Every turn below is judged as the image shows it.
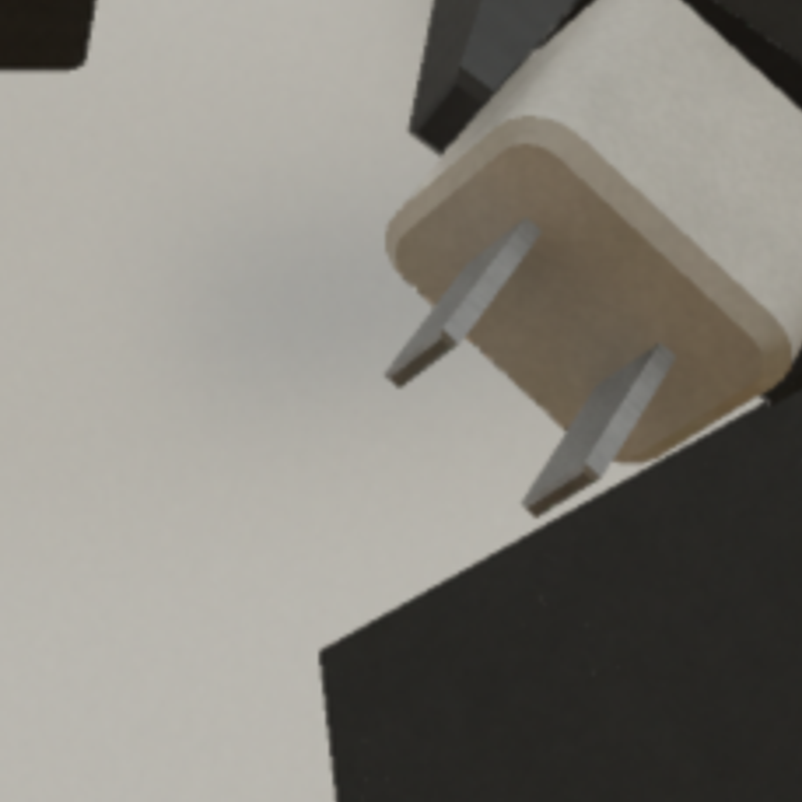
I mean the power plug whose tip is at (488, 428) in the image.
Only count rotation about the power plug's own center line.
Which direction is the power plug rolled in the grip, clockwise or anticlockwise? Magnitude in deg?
clockwise, 8°
